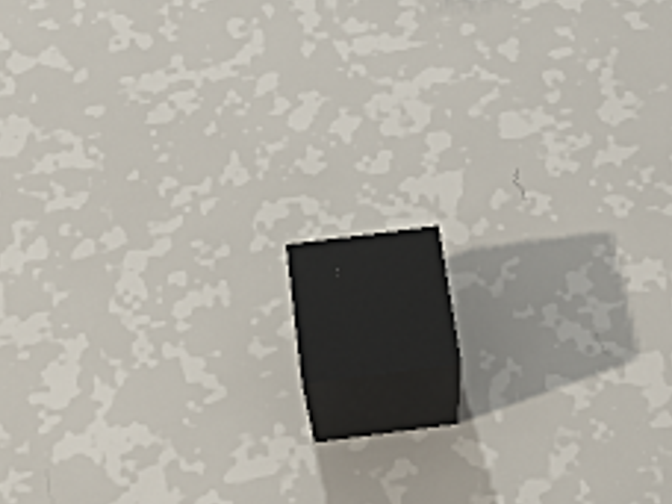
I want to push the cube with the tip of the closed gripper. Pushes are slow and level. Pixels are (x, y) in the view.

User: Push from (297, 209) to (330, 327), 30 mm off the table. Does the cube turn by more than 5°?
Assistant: Yes
